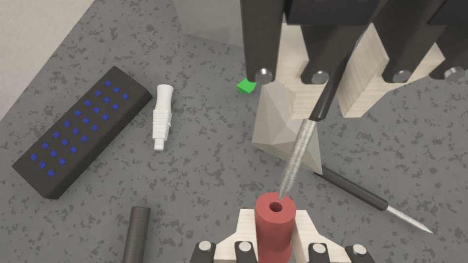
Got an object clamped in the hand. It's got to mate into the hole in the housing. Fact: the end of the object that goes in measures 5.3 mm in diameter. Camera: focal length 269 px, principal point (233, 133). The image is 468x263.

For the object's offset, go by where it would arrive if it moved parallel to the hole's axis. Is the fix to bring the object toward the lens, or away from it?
Away from the lens, 3.3 mm.
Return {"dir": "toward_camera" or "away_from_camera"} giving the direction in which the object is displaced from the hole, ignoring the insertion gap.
{"dir": "toward_camera"}
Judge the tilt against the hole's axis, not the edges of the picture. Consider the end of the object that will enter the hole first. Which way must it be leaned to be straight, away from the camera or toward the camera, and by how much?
Away from the camera, 19°
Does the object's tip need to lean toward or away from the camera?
It needs to lean away from the camera.
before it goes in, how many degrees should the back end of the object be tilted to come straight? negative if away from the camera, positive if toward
+19°
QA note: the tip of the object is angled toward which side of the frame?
Left
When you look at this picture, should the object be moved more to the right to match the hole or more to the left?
left
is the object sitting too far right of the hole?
yes
